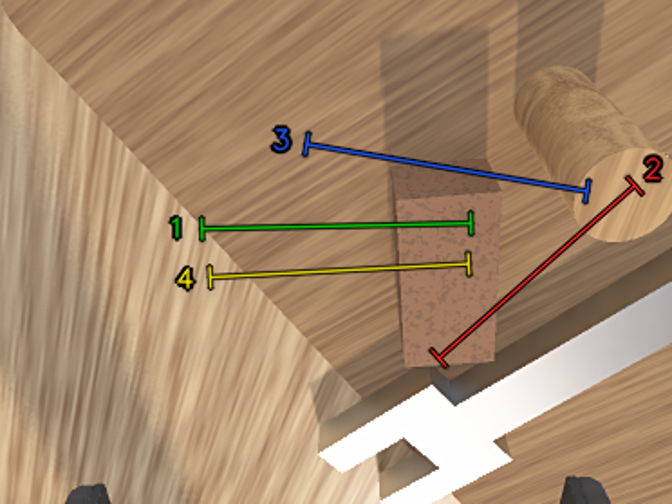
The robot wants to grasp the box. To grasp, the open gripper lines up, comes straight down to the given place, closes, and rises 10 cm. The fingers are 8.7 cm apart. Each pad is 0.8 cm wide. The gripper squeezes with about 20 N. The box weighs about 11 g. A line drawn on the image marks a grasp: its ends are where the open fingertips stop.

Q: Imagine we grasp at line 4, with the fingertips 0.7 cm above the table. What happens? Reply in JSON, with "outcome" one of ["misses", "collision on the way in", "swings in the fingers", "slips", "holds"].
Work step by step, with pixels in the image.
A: Open fingertips: (210, 277) and (468, 263)
Way in: a finger hits the box at (481, 299).
Answer: {"outcome": "collision on the way in"}
